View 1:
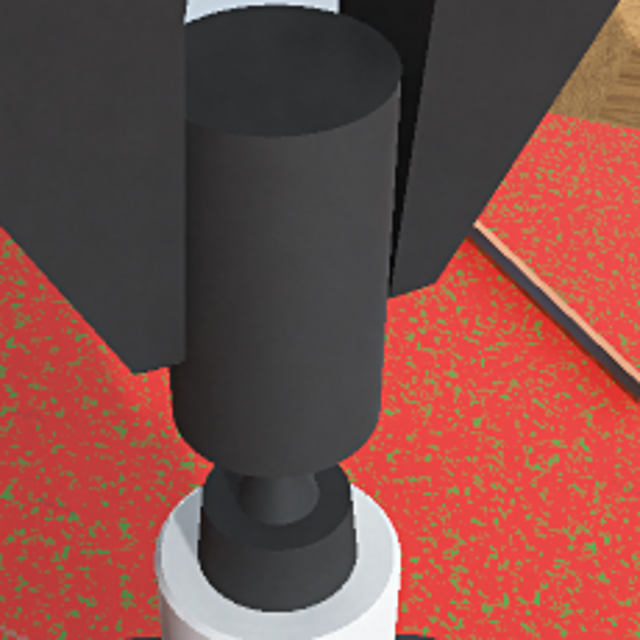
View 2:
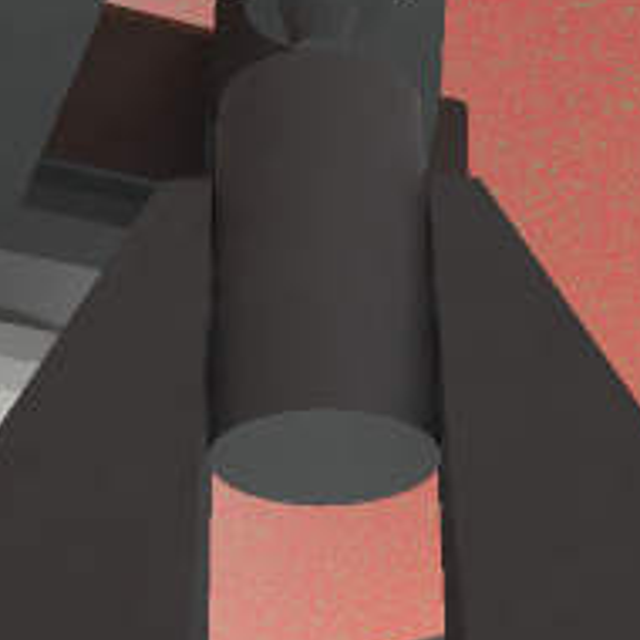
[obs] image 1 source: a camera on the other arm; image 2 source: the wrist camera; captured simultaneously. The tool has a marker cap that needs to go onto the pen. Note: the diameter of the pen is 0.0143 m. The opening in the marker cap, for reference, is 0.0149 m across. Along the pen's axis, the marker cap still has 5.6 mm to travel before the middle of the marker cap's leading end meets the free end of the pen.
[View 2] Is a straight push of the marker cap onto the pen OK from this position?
Yes. It's lined up and straight, so slide it straight on.

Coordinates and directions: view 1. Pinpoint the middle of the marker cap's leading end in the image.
(276, 405)

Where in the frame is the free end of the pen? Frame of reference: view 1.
(276, 453)

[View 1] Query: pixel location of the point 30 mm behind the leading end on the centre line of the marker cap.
(273, 75)

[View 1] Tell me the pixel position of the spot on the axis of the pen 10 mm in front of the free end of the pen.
(275, 364)

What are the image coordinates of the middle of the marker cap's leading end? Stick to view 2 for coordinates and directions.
(319, 105)

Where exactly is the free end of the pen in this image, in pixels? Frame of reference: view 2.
(318, 51)

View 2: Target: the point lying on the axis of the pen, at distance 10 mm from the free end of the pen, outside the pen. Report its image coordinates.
(320, 150)

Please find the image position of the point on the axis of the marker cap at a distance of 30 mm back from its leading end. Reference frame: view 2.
(324, 451)

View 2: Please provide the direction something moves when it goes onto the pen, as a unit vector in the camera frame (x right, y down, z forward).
[0.00, -0.75, 0.66]

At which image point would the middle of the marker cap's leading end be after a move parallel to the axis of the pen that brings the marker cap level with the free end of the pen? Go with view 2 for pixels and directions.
(318, 51)

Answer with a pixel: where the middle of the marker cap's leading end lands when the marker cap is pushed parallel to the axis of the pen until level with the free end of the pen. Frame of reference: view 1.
(276, 453)

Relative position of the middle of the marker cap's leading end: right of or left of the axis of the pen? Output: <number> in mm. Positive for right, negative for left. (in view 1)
0
